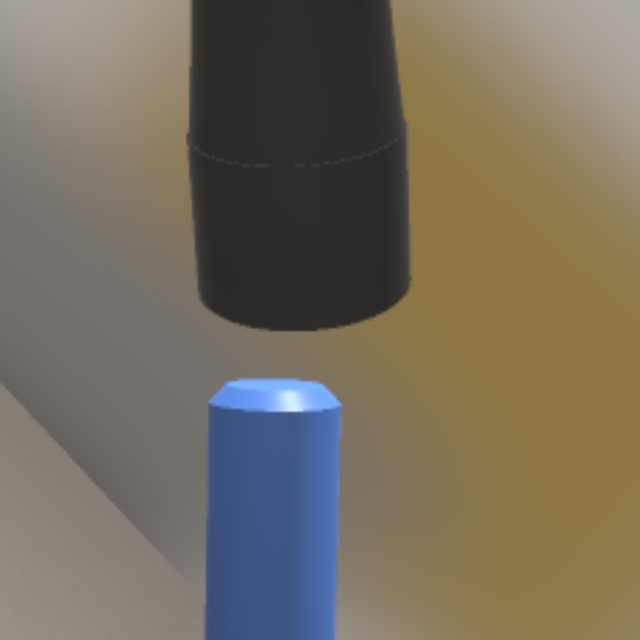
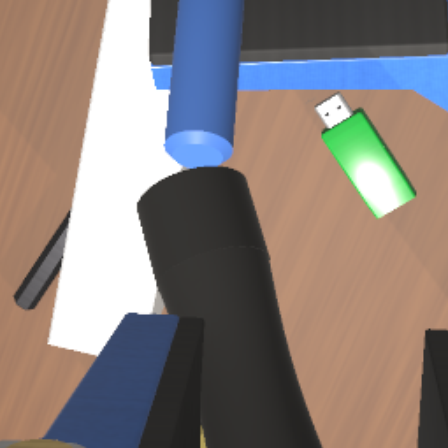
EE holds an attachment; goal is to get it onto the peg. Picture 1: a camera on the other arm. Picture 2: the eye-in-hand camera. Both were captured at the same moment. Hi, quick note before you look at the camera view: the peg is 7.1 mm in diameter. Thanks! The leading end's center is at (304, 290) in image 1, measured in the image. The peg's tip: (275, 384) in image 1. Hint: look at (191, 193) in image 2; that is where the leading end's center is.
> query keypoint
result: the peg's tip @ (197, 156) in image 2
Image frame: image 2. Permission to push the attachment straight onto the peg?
Not yet. Tilt the attachment's rear end 19° left, pivoting on its leading end. Move the attachment 1 mm to the far side. Then slide it straight on.
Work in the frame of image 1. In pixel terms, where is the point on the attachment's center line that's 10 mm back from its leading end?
(295, 108)
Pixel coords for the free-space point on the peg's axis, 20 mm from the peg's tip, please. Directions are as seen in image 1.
(283, 0)
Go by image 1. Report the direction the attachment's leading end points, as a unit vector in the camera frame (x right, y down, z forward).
[0.06, 0.88, 0.46]
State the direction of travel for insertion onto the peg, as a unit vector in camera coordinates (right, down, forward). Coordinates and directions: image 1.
[-0.02, 0.99, 0.16]
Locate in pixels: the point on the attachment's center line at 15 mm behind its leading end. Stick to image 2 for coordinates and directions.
(230, 331)
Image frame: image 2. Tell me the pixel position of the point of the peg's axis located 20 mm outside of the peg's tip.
(180, 338)
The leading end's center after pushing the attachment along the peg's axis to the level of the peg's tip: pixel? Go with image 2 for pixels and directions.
(195, 149)
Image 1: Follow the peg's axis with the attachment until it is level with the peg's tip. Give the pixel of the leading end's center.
(302, 385)
